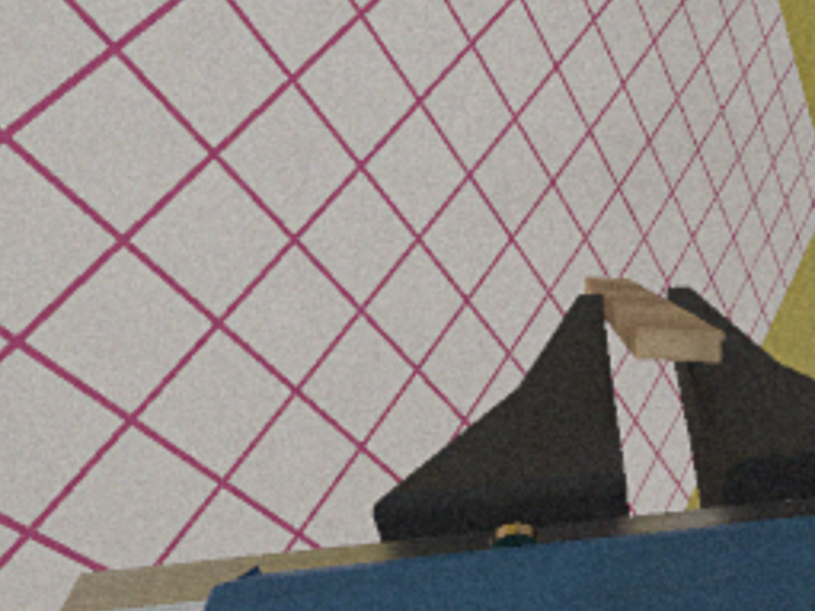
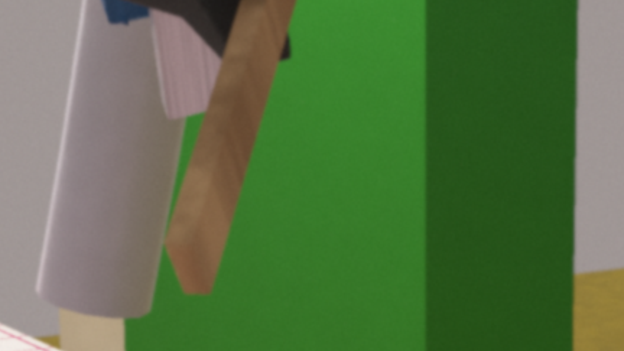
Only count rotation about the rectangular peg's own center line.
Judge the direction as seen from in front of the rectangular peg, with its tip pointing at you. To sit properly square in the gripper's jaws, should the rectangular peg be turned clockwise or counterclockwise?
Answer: clockwise
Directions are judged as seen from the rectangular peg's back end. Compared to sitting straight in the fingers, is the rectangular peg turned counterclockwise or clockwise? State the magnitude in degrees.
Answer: 8 deg clockwise
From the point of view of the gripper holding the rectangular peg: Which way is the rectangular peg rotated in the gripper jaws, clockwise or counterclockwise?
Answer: clockwise
